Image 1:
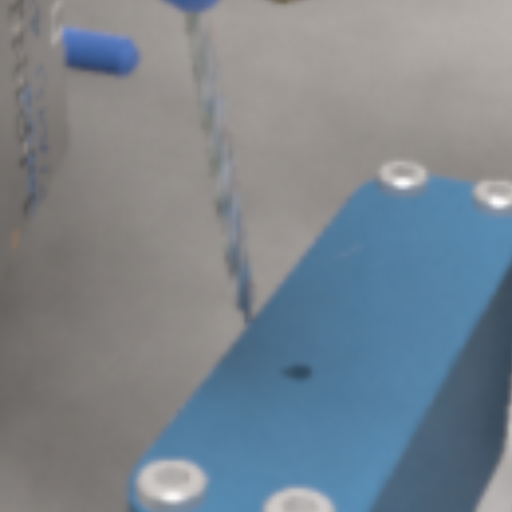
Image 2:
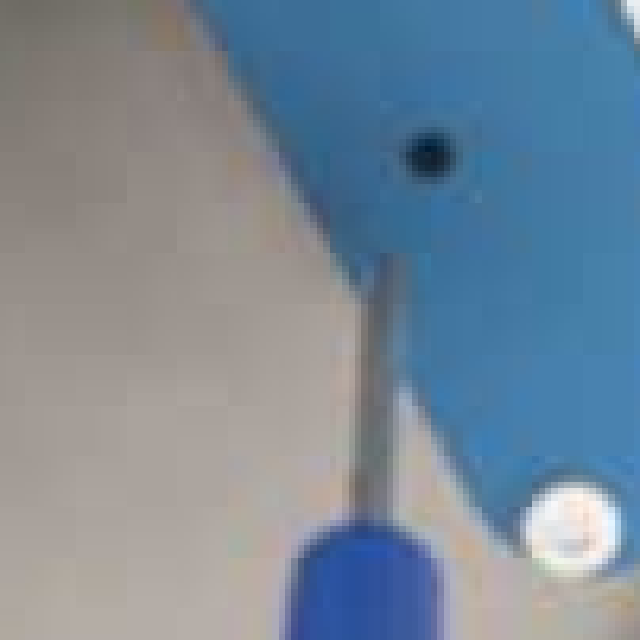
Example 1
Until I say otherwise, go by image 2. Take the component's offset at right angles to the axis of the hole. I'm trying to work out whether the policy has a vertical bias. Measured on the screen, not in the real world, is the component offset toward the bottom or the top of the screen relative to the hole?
Bottom
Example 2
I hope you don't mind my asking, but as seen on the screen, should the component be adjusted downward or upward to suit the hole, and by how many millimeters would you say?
Upward, 5.0 mm
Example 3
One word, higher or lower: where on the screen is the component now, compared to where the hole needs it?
lower
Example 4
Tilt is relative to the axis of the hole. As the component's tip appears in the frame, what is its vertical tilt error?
Tip tilted up
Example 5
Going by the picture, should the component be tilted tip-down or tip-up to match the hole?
tip-down
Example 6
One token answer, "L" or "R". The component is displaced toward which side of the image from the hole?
L
